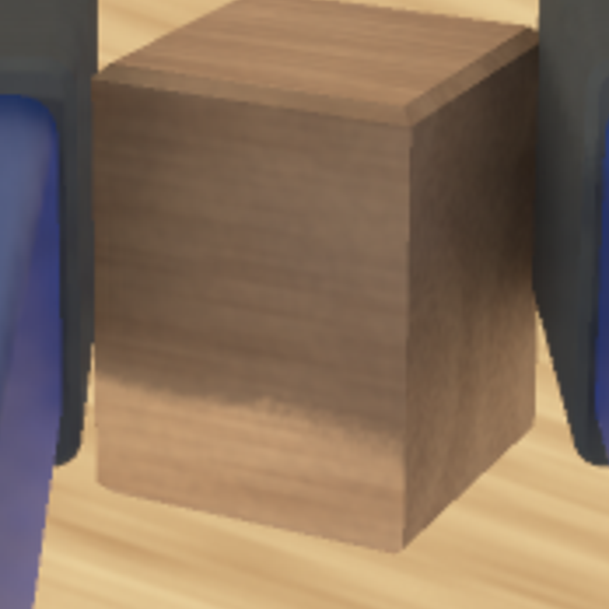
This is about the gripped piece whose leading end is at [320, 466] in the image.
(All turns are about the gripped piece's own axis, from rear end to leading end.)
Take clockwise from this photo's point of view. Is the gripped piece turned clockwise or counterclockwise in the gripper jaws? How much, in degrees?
Clockwise, 27°

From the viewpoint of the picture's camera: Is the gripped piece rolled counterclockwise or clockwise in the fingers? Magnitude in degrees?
Clockwise, 27°

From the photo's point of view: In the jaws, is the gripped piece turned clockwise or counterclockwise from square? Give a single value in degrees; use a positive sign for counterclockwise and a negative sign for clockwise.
-27

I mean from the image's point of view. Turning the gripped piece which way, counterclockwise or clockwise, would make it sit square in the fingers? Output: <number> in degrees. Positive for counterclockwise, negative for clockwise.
27
